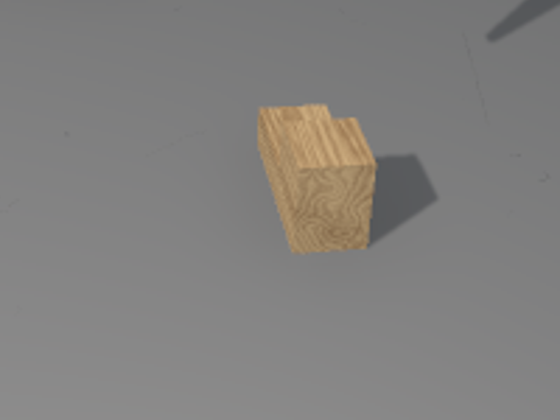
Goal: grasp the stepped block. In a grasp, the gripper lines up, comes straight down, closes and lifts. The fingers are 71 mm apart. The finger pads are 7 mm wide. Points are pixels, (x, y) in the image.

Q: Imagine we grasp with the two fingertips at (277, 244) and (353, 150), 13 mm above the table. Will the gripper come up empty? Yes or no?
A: No
